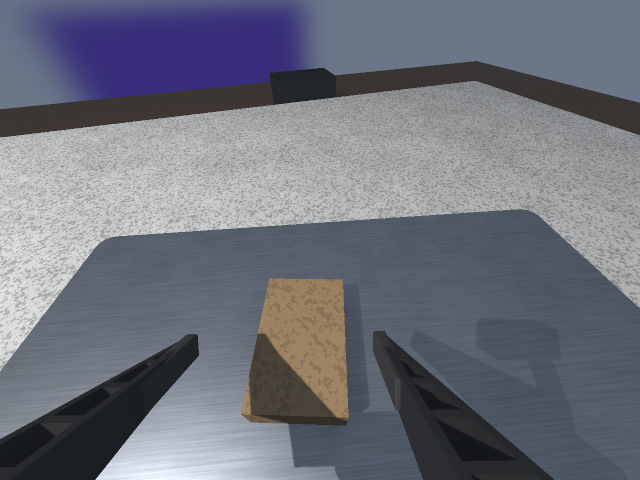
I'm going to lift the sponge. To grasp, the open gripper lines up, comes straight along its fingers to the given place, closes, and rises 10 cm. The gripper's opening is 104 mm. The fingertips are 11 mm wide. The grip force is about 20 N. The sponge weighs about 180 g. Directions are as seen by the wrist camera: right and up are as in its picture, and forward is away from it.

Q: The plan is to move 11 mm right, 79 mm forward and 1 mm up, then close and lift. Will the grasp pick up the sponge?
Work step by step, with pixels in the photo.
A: Open fingertips: [253, 307] and [367, 304]
Their height above the table: 18 mm
Way in: clear.
The fingers overlap it by 25 mm from their tips.
Width at the pads: 70 mm
Once gripped, the pads press on it head-on.
Weight: about 180 g
Center of mass: [302, 342]
The pads can hold that.
Answer: Yes.
